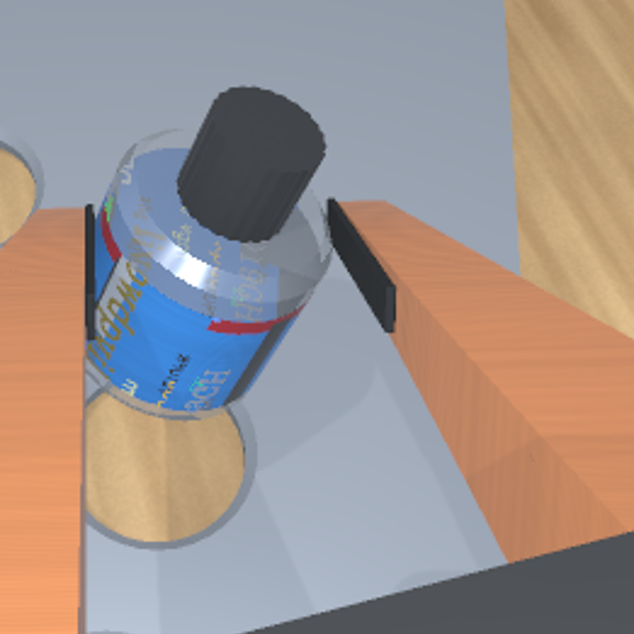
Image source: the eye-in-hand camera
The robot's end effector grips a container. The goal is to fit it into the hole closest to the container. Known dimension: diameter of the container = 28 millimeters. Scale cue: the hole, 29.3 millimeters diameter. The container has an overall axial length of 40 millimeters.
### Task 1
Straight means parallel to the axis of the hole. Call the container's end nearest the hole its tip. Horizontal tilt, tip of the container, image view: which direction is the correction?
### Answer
Right
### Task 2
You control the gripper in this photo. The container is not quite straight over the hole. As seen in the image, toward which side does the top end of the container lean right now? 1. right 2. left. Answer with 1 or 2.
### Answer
1
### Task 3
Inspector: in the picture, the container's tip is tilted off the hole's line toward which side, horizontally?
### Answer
Left
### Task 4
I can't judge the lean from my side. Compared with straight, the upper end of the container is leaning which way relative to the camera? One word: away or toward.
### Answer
away
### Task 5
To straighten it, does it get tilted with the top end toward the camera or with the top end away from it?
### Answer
Top toward
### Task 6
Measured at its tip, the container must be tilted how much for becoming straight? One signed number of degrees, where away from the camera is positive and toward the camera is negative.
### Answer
+9.7°
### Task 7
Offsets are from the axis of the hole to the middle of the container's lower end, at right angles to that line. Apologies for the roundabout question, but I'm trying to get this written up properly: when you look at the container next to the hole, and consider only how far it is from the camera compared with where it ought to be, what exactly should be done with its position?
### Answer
Move it farther from the camera
